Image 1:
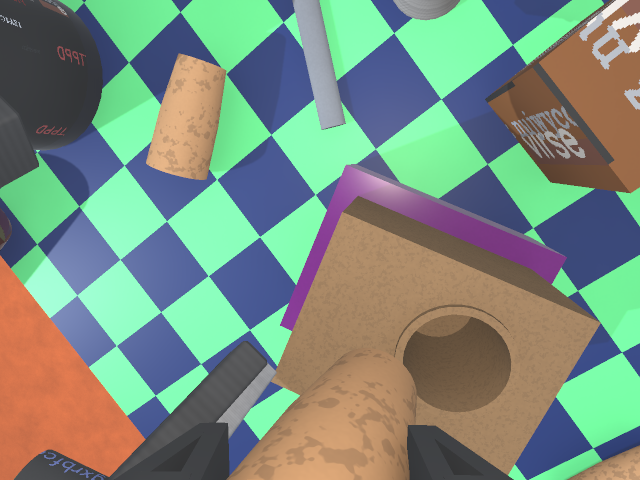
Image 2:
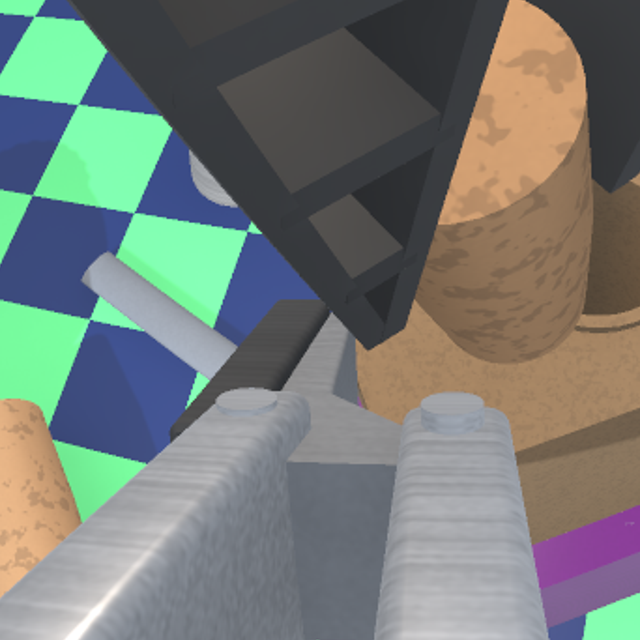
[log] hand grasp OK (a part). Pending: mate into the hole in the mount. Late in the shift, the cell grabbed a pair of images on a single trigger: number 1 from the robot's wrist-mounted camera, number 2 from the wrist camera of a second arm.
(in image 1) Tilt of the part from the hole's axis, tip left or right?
Right

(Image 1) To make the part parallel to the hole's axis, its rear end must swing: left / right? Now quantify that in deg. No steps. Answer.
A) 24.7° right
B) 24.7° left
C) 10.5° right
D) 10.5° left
C
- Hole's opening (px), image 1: [455, 364]
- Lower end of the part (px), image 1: [371, 389]
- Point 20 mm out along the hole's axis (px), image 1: [473, 421]
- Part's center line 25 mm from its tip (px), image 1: [330, 478]
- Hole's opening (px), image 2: [595, 241]
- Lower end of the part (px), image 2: [510, 292]
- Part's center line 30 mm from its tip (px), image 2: [465, 161]
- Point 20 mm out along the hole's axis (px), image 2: [608, 144]
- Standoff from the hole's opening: 9.3 mm
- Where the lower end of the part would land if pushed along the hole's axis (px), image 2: [510, 331]
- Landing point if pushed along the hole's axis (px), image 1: [373, 367]
